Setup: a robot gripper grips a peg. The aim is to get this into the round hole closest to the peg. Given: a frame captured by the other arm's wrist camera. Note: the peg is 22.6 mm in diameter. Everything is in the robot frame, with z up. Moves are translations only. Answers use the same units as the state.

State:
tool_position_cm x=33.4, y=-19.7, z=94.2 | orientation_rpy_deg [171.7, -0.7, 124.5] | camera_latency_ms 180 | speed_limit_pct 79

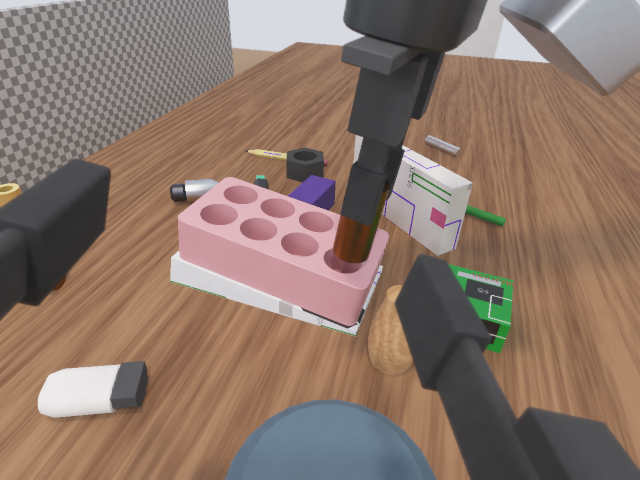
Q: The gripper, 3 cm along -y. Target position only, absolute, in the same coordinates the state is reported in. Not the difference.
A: x=33.4, y=-22.7, z=94.2
